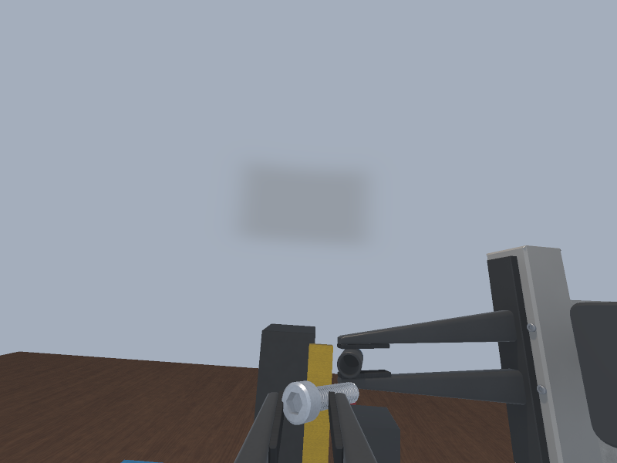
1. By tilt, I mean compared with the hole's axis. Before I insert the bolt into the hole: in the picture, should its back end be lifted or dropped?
Dropped
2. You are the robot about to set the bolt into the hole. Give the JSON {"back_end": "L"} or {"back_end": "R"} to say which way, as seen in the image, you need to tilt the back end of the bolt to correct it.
{"back_end": "R"}
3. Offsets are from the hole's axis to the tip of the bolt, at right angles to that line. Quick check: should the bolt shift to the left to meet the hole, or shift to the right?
It should shift to the left.
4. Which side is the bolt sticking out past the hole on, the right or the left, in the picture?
right
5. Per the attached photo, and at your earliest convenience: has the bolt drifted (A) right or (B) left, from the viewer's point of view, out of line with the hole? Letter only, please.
A
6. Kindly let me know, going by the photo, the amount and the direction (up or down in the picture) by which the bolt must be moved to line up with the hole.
Up, 8.2 mm
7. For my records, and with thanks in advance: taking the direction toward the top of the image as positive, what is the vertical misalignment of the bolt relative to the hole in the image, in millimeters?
-8.2 mm
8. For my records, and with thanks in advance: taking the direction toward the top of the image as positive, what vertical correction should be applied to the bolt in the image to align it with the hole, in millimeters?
+8.2 mm
